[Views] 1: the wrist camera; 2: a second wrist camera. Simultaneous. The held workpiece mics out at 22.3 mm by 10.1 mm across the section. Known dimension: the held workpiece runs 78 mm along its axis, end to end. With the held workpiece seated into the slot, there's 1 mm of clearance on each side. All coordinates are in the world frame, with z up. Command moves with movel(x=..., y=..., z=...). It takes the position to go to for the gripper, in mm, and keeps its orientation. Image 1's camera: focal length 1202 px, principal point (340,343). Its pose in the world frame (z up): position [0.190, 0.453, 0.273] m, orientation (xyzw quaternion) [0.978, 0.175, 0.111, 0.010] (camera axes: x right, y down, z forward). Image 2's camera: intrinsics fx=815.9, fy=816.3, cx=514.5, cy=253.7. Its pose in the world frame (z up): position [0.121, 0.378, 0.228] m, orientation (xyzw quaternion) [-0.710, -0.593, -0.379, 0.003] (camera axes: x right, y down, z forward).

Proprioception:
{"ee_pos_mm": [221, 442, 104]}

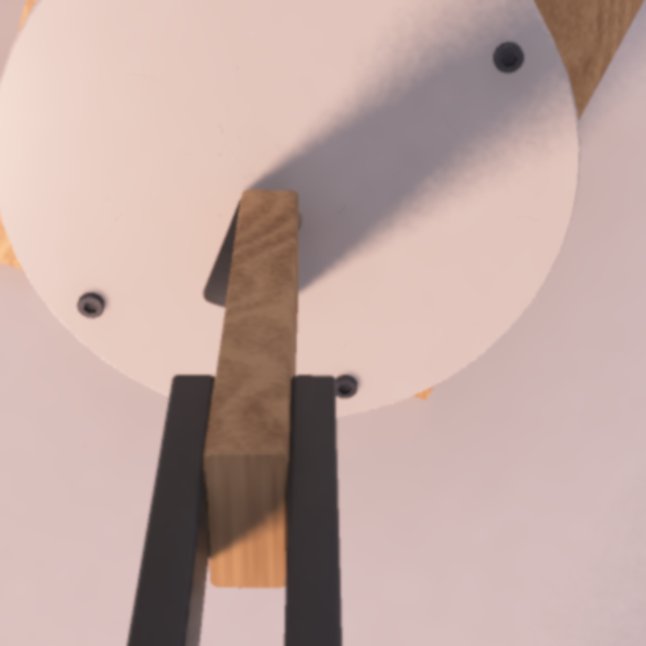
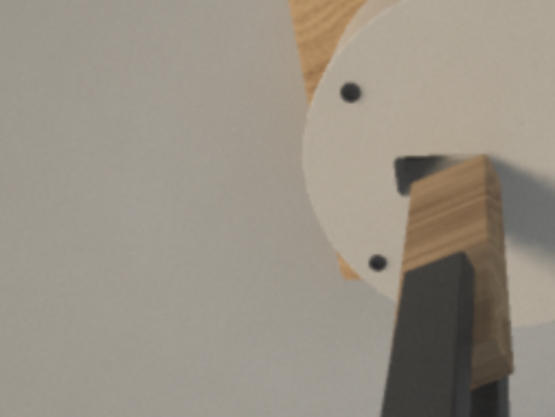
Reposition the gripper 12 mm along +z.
movel(x=221, y=442, z=116)
